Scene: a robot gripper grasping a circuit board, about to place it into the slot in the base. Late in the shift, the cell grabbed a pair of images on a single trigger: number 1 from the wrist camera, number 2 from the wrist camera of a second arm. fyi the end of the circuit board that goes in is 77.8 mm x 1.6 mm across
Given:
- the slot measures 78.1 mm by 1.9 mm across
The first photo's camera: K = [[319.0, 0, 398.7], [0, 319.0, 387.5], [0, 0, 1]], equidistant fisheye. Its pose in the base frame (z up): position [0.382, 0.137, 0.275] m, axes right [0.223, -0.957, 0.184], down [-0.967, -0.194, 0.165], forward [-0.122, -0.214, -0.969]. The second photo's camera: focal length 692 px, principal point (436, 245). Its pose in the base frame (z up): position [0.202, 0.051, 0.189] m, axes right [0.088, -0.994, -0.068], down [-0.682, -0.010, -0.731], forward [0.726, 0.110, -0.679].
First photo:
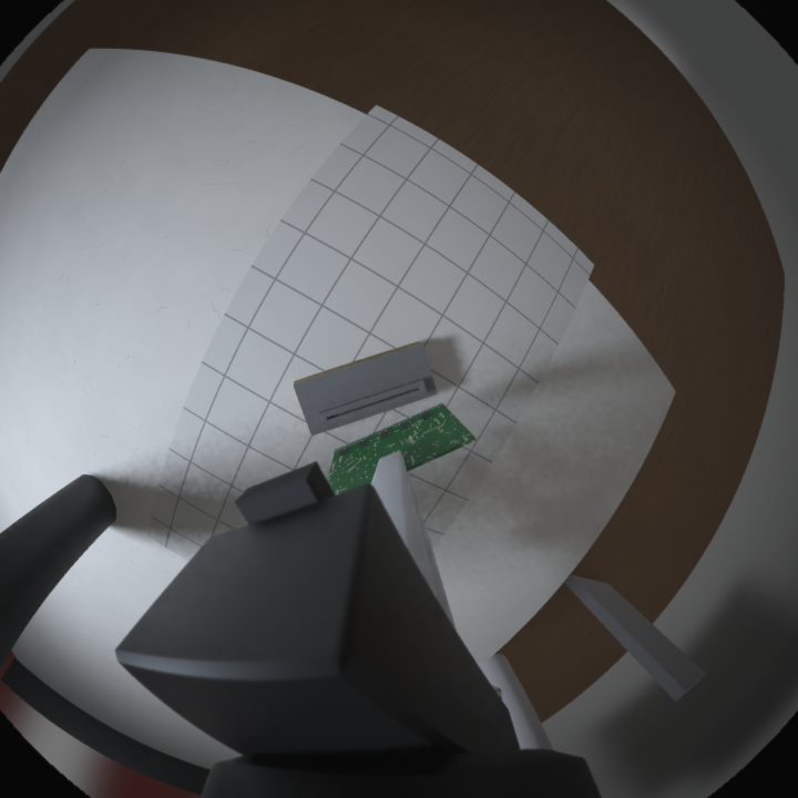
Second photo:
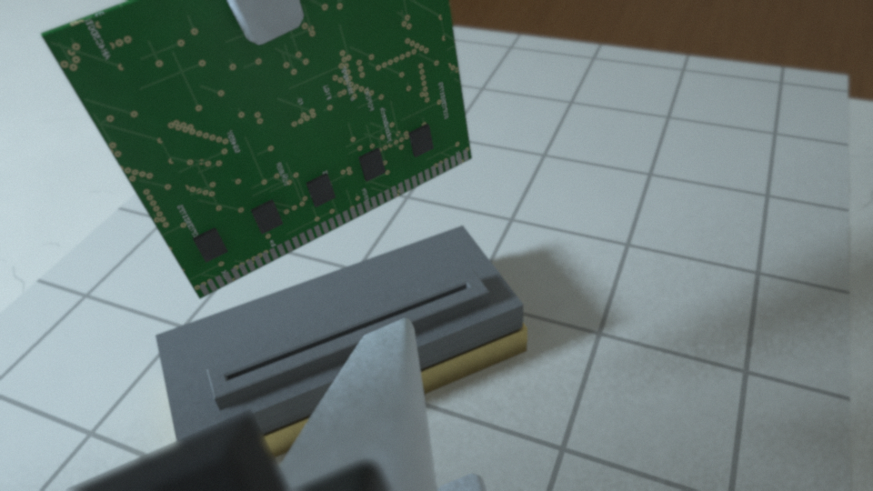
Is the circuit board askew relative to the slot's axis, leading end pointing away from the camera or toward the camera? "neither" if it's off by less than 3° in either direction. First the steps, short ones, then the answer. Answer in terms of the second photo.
If it were straight, the circuit board would be seen about 50° from end-on
It's seen about 49° from end-on
Its back end leans 50 - 49 = 1° toward the camera, so its leading end points away from the camera
Answer: neither
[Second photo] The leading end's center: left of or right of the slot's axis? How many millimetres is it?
3.7 mm right
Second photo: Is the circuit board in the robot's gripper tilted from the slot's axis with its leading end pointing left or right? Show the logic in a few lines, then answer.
Leading end at (343, 223)
50 mm back along its center line: (283, 44)
If it were straight, that would be at (304, 38)
The difference has a component of 22.1 px left
At about 4.99 px/mm, that's 22.1 / 4.99 = 4.4 mm
Its back end leans asin(4.4 / 50) = 5° that way, so its leading end points right
Answer: Right
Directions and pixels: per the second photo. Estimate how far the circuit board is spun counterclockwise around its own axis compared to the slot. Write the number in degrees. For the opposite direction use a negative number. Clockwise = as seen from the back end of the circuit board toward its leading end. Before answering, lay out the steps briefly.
Across its leading end, its midline runs from (205, 294) to (465, 160)
Matched to the slot, that would run from (201, 282) to (473, 168)
So it's rolled about 7° counterclockwise
Answer: 7
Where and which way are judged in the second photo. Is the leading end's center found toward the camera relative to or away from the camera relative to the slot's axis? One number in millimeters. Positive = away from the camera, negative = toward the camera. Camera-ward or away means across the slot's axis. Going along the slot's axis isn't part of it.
-6.6
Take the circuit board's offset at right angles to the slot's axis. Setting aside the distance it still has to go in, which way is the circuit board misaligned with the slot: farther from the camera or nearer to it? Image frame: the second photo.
Nearer
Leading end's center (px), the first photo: (388, 427)
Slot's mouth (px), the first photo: (373, 403)
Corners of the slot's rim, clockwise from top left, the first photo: (328, 417), (418, 387), (418, 389), (329, 419)
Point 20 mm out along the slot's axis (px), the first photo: (376, 409)
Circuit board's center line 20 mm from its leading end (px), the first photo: (390, 438)
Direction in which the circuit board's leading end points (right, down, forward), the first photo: [-0.10, -0.19, 0.98]
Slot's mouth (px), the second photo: (352, 328)
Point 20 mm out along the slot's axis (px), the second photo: (342, 283)
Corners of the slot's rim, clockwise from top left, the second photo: (230, 372), (462, 284), (464, 288), (232, 377)
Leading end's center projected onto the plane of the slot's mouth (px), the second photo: (368, 342)
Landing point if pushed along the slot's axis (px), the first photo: (379, 410)
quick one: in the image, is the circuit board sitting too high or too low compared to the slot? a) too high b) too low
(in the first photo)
b
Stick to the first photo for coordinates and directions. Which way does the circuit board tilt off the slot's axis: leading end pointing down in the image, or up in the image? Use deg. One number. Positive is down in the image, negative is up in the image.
-1
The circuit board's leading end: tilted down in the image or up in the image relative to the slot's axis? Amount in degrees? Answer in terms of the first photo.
1° up
